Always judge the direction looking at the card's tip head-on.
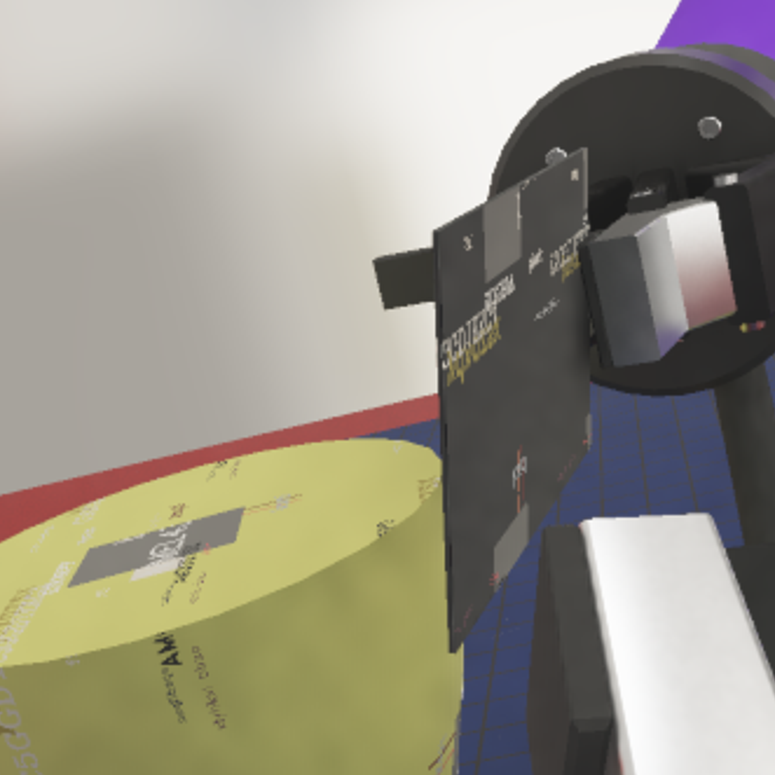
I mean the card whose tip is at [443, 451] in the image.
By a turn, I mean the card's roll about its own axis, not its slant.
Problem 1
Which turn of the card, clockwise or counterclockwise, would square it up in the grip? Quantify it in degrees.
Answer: counterclockwise, 11 deg
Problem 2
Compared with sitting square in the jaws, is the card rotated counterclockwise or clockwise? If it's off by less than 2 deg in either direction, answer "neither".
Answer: clockwise
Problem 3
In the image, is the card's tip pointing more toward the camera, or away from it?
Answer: toward
